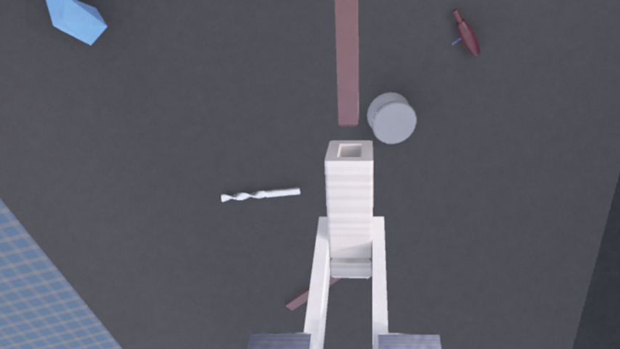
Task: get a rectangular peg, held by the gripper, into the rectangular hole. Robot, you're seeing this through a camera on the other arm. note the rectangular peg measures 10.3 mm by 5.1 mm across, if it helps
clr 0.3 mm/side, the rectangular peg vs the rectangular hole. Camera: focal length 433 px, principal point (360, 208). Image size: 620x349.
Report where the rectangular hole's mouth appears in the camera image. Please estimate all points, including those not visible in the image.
(350, 150)
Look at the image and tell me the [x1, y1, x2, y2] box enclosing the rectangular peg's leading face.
[341, 116, 356, 126]
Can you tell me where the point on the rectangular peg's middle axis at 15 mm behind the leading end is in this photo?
(348, 64)
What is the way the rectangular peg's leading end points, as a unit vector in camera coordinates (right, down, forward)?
[0.00, 0.87, 0.49]
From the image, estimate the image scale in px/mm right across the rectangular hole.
3.6
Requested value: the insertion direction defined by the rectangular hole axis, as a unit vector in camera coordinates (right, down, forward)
[0.01, 0.90, 0.44]
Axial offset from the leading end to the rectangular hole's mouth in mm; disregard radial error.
7.8 mm
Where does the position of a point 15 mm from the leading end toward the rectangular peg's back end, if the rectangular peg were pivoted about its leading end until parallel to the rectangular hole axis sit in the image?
(347, 63)
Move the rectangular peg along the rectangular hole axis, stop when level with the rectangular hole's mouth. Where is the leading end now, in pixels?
(349, 148)
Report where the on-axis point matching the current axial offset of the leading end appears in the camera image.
(349, 122)
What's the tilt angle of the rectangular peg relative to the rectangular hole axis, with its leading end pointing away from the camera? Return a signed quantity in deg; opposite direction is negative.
3
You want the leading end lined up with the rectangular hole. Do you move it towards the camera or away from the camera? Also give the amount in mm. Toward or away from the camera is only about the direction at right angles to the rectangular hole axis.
1.6 mm towards
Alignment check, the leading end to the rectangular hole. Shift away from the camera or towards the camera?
Towards
